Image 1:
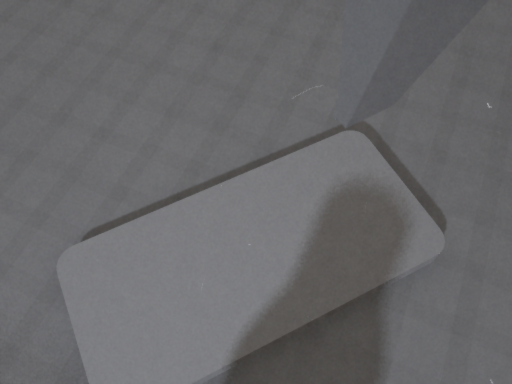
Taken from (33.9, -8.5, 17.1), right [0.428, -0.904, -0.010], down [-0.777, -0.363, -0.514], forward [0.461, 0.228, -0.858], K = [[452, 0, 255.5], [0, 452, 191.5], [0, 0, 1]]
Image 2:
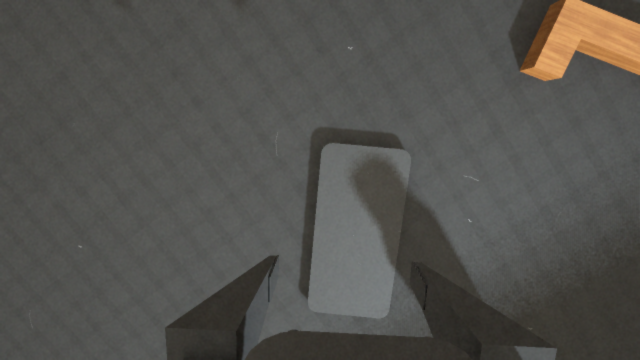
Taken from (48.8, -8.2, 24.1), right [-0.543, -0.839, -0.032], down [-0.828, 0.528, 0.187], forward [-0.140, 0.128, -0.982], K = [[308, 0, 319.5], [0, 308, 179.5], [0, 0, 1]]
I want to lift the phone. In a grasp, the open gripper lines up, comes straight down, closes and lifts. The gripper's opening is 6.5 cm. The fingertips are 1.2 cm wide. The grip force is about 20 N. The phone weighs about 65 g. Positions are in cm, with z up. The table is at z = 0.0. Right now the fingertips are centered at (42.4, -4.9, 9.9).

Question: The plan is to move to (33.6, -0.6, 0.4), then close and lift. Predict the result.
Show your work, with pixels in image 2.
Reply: Open fingertips: (313, 320) and (389, 324)
Their height above the table: 0.4 cm
Way in: clear.
Between the pads: nothing. They close 0.2 cm to the side of it.
Answer: The fingers miss it, and close on air.

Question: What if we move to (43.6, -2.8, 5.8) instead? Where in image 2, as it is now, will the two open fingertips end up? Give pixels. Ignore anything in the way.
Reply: (251, 236) and (354, 241)

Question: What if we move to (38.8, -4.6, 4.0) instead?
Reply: (318, 269) and (410, 274)
